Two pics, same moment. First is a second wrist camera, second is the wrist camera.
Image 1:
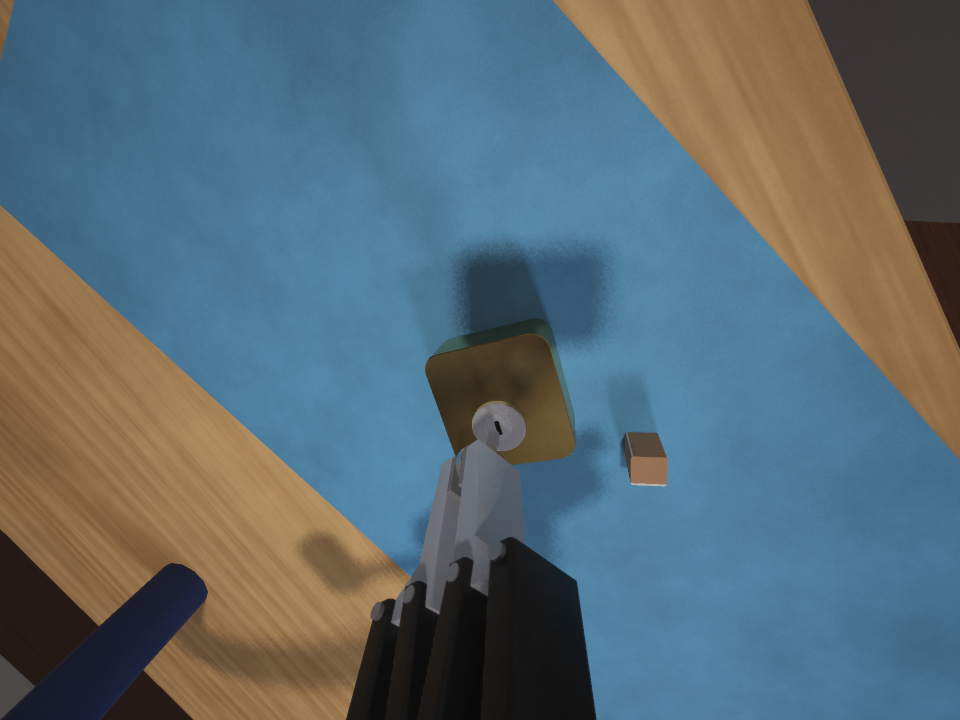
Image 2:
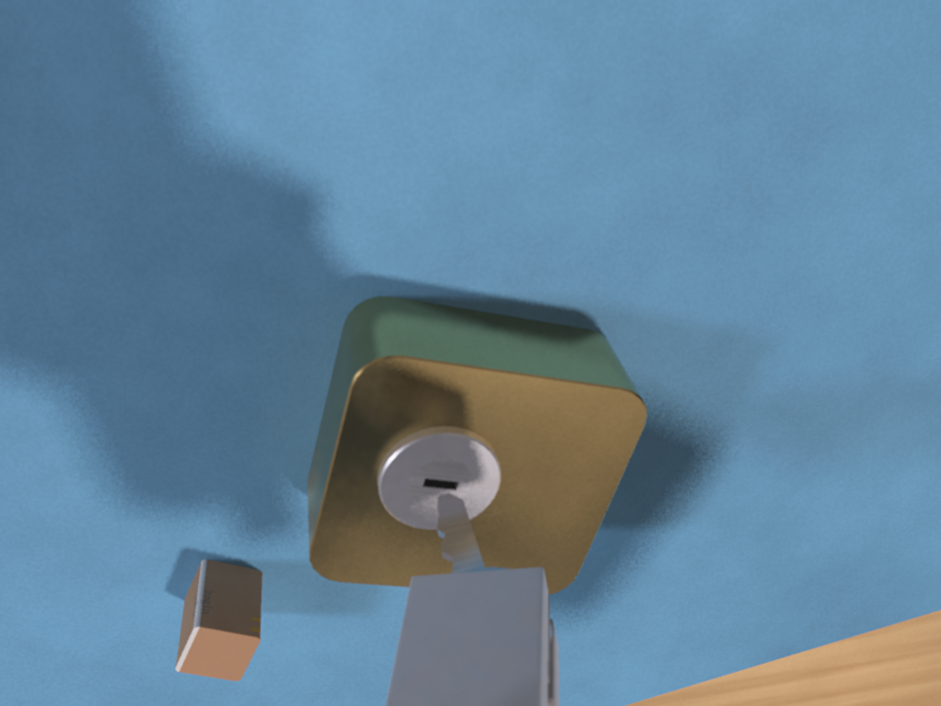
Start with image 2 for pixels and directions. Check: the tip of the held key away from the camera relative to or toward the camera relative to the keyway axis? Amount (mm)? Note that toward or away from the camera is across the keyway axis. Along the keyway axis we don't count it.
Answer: 0.0 mm
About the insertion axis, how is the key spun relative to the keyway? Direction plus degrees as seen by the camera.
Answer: CCW 25.5°
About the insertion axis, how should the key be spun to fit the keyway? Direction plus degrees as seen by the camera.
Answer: CW 25.5°
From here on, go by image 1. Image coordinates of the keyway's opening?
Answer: (498, 428)
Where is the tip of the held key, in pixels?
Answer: (496, 432)
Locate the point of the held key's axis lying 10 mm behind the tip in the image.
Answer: (492, 444)
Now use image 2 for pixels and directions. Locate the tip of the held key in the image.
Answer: (444, 497)
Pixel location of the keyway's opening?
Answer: (440, 484)
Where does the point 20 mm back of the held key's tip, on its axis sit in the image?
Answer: (465, 571)
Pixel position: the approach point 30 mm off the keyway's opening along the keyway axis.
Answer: (465, 595)
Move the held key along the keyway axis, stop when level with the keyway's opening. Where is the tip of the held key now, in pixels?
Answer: (441, 483)
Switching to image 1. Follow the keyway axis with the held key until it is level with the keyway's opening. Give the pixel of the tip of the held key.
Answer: (498, 427)
